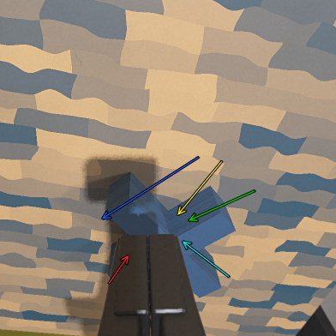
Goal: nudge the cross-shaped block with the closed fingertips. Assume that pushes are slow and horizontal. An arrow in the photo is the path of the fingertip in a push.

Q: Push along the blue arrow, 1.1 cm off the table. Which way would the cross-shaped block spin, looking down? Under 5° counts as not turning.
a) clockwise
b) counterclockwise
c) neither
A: b
